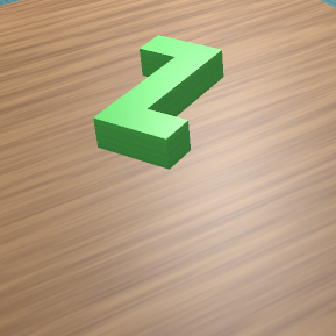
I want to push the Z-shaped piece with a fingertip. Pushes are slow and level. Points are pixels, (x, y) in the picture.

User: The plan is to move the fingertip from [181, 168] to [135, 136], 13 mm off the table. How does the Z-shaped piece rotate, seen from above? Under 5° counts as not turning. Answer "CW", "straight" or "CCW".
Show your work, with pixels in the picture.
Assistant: In the picture, it goes mostly left.
The center of mass is at [163, 95].
The push's line passes below the center of mass.
Pushing left, below the center of mass, turns it clockwise.
Answer: CW
